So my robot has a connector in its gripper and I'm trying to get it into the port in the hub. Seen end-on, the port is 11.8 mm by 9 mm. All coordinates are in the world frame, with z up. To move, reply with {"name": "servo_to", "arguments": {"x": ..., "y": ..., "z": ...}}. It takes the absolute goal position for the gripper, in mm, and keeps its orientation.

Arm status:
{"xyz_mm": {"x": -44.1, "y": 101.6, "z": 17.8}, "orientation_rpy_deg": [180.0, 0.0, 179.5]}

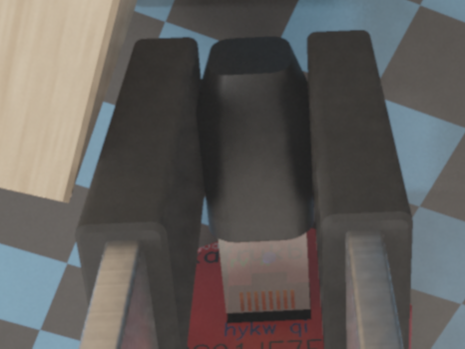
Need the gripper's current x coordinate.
-44.1

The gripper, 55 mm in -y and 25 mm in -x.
{"name": "servo_to", "arguments": {"x": -69.1, "y": 46.6, "z": 17.8}}
